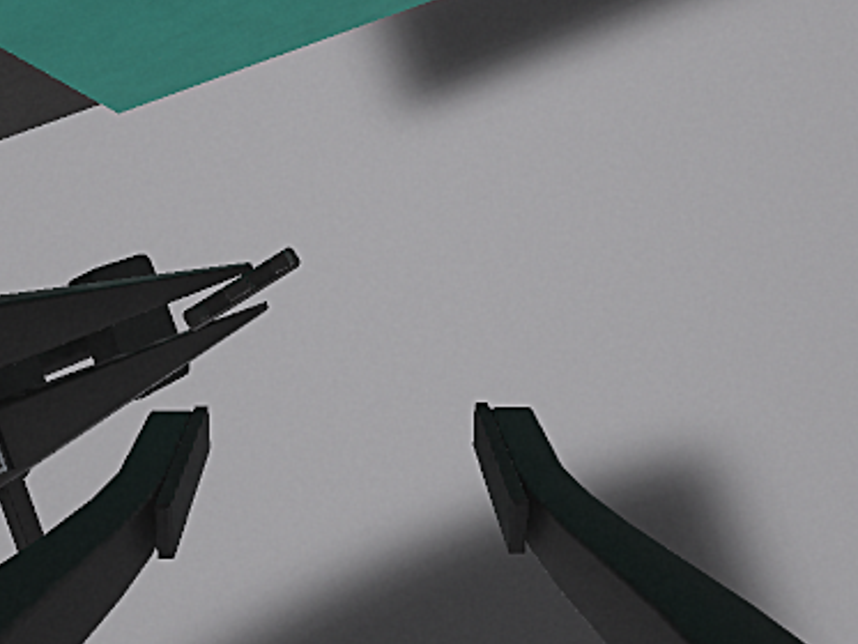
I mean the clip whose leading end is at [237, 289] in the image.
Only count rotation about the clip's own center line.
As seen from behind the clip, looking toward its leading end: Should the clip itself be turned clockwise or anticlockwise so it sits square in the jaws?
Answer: anticlockwise

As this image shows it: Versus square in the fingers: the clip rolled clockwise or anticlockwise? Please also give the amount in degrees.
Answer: 10° anticlockwise

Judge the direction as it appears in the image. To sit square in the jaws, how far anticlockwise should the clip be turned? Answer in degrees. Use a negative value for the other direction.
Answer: -10

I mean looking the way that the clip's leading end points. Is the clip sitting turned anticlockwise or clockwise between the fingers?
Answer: clockwise
